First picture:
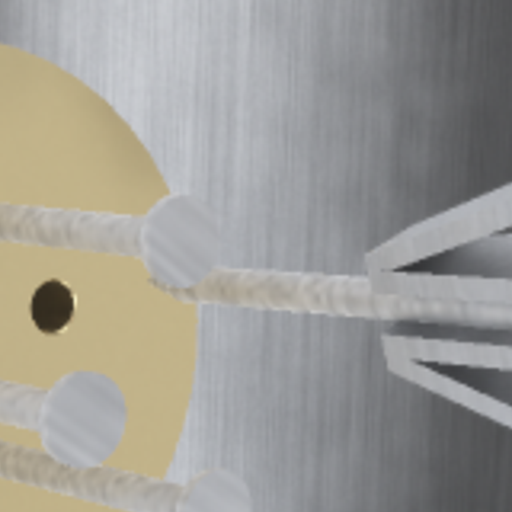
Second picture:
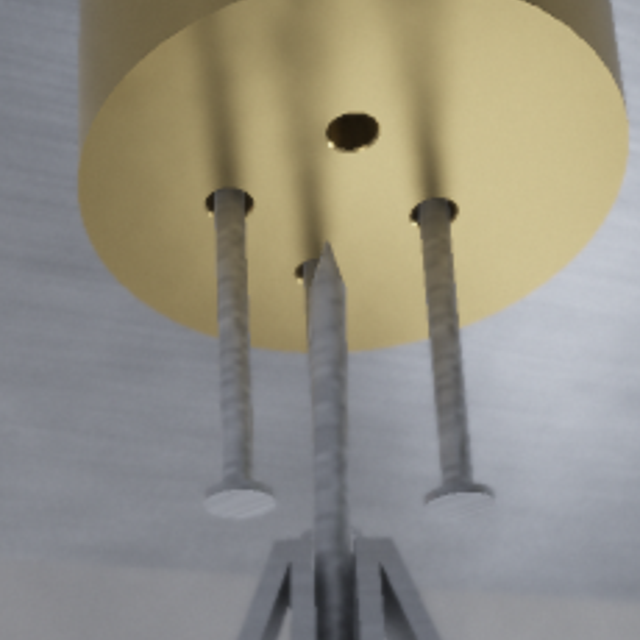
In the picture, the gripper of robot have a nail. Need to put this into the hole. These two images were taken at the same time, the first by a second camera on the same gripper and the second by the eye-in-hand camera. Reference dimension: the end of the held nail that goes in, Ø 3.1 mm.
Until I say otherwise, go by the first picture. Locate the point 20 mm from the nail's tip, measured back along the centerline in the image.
[310, 293]
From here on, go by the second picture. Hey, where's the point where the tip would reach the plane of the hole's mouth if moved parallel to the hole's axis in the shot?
[320, 121]
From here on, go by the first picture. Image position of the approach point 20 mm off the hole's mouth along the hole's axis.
[199, 329]
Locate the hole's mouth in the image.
[54, 306]
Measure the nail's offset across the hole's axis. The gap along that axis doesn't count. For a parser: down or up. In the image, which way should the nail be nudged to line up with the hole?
down
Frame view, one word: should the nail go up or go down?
down
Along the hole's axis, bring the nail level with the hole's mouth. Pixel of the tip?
[60, 269]
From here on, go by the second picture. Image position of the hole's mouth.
[352, 133]
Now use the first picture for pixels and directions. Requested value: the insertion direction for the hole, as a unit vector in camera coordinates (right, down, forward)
[-0.75, -0.09, 0.65]
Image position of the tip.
[149, 280]
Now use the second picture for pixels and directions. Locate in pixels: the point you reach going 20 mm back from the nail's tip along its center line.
[331, 452]
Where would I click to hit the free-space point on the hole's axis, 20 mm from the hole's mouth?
[365, 326]
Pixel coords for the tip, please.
[327, 242]
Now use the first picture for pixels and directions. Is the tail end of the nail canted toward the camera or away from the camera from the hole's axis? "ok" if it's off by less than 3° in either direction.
ok
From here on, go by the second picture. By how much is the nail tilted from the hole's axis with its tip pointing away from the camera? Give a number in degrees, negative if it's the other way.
0.3
